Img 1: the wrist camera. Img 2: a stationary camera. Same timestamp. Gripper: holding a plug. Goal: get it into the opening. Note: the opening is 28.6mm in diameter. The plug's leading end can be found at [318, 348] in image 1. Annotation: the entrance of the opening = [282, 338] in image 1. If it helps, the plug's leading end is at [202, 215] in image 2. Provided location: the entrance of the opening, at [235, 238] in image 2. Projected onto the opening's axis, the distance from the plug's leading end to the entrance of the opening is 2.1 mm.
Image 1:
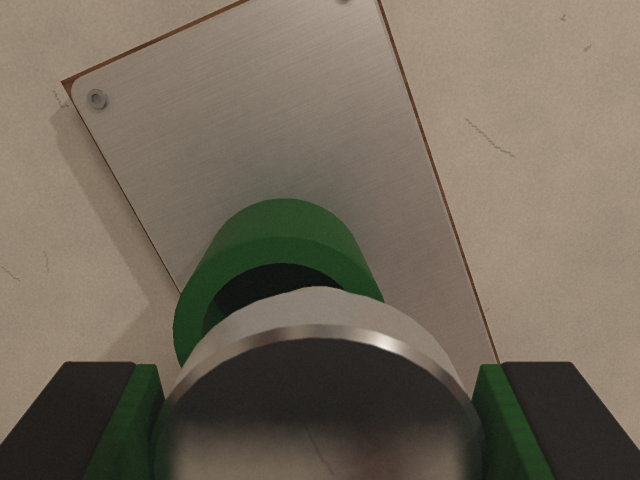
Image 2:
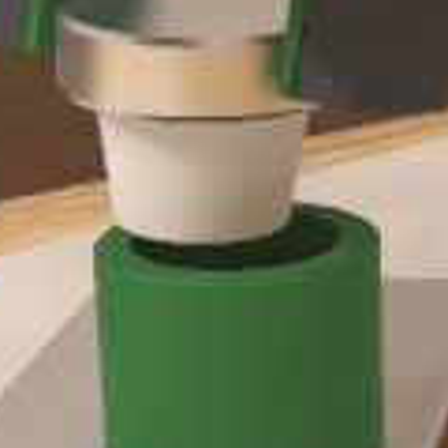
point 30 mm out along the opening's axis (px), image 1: [277, 470]
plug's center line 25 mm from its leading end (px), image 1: [318, 457]
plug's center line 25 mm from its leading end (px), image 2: [203, 34]
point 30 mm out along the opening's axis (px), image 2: [226, 16]
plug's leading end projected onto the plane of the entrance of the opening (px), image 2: [202, 230]
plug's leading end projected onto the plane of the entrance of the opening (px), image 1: [317, 342]
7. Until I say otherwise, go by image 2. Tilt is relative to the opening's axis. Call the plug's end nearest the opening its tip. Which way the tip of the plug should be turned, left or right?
It should be turned to the right.
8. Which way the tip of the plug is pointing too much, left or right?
It points too much to the left.
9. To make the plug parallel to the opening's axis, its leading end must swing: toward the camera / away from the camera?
toward
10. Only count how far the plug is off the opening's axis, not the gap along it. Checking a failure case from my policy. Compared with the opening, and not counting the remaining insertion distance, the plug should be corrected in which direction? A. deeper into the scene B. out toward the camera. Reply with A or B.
B
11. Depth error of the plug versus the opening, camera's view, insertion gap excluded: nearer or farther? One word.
farther
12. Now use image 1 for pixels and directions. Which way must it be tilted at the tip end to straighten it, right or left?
left
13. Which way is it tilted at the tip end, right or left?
right
